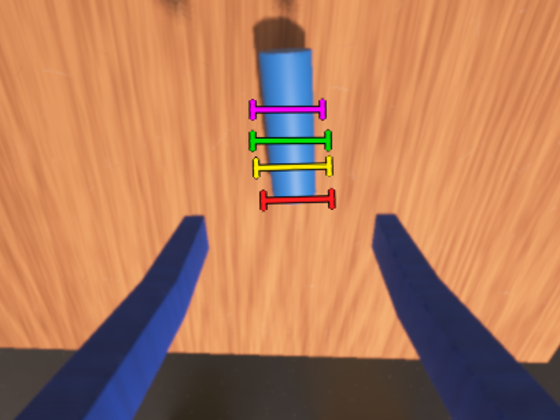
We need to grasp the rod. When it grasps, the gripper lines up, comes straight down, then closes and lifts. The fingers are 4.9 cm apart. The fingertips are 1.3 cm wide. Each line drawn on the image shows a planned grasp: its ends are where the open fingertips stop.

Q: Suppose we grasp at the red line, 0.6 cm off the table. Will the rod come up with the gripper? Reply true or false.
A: false
